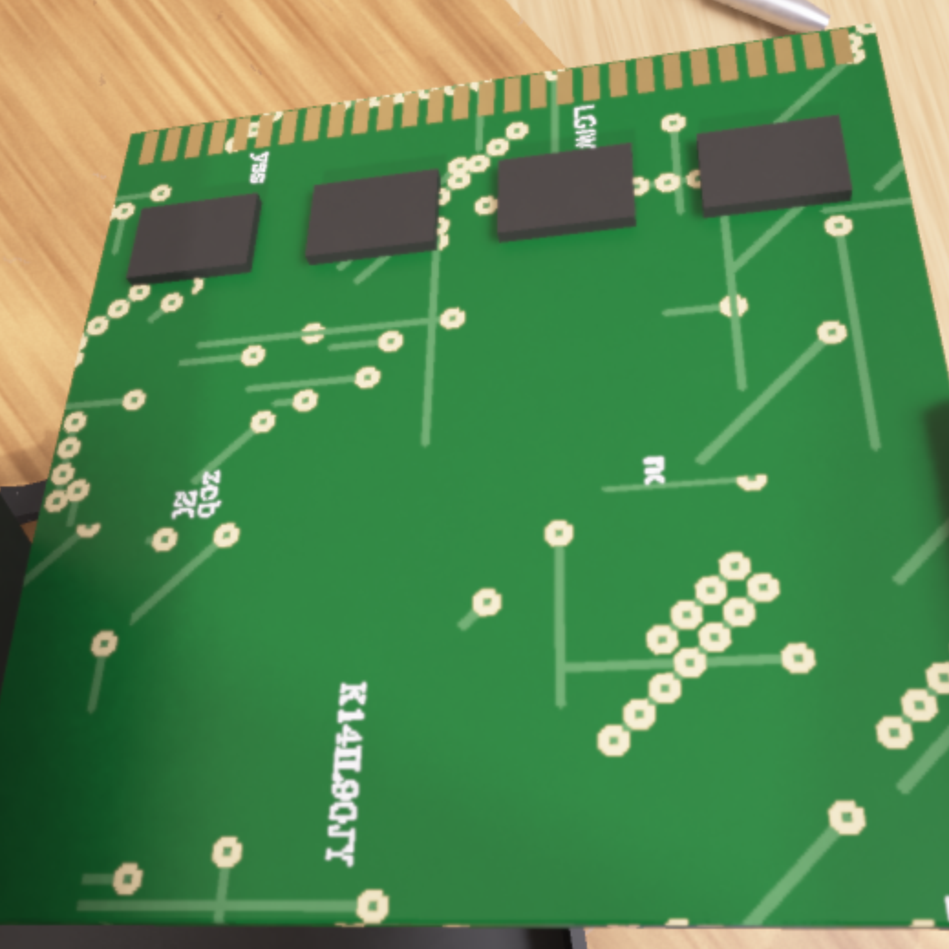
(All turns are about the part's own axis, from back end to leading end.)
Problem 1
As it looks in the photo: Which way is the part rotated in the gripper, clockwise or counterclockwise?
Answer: counterclockwise

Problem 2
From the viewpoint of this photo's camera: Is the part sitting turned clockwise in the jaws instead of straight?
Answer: no
